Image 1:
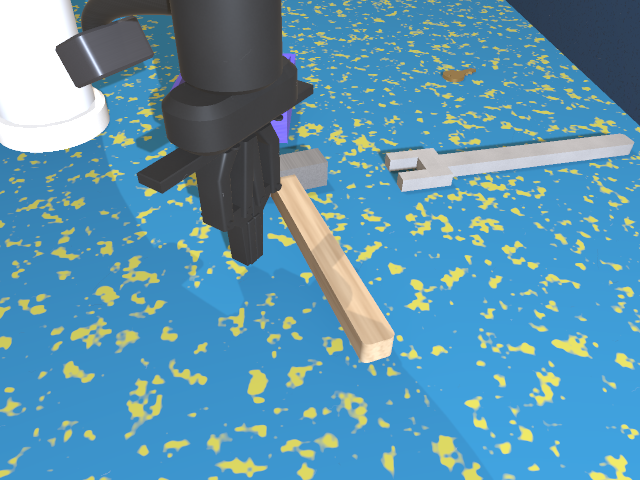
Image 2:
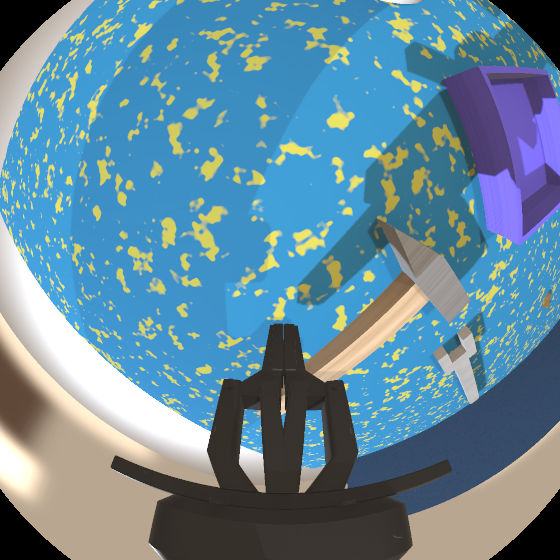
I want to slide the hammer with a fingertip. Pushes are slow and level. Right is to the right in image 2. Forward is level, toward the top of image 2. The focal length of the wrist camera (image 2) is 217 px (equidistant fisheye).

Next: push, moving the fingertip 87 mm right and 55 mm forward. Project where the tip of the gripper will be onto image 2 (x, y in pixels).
(446, 245)

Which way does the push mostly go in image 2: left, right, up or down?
right

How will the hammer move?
It slides, and turns clockwise by about 45° (seen from above).
